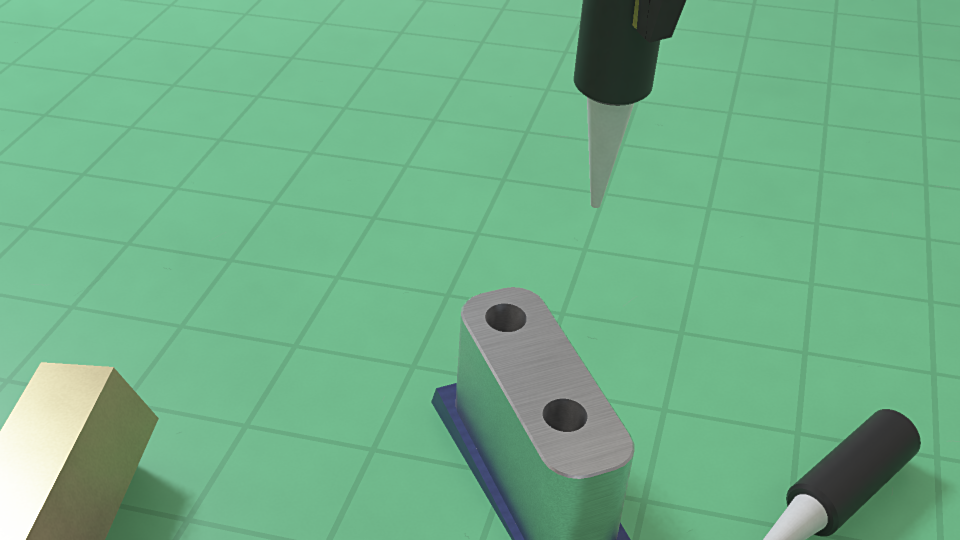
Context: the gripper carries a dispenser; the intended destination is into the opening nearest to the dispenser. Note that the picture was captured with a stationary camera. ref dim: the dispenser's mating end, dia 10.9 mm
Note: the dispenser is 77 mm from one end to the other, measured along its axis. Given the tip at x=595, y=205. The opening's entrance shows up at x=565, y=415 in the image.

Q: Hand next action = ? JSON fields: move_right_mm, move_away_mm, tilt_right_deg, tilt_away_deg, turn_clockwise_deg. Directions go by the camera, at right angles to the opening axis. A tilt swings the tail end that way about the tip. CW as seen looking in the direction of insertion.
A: {"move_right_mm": -0.1, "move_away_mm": 0.0, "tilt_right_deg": 0, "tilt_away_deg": 0, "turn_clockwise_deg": 0}
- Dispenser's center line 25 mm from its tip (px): x=608, y=111
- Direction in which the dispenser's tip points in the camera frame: [-0.05, 0.75, 0.66]
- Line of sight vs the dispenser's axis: 52 degrees
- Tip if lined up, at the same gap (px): x=594, y=204
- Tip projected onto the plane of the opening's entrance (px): x=565, y=415
